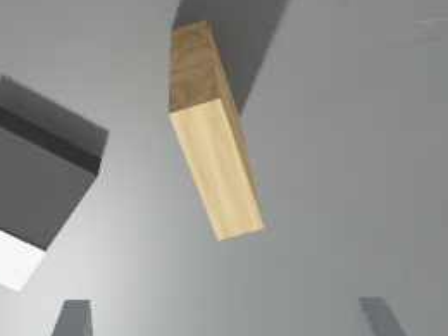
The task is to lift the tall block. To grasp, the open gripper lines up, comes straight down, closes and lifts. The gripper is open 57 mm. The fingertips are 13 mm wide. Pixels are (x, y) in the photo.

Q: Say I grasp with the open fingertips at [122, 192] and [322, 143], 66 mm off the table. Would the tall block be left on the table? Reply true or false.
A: true
